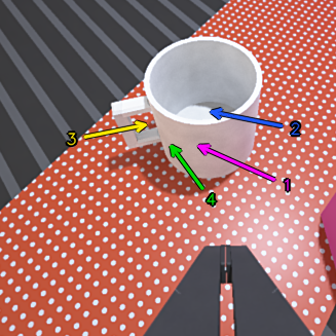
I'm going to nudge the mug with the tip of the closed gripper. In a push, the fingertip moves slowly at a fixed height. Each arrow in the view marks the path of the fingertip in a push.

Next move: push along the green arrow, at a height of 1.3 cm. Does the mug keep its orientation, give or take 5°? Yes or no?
No
